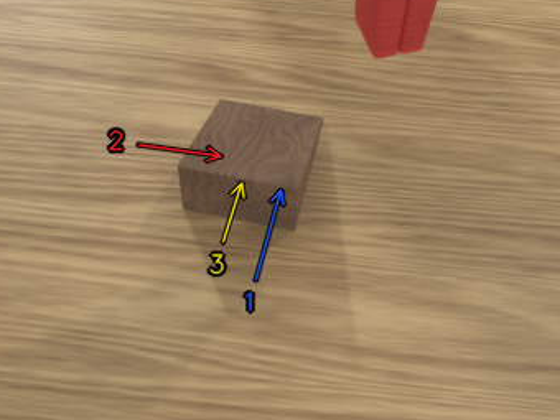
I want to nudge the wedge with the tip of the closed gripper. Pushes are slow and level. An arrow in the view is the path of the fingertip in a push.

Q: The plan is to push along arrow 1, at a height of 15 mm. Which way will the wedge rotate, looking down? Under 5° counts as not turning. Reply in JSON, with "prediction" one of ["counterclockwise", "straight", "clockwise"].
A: {"prediction": "counterclockwise"}
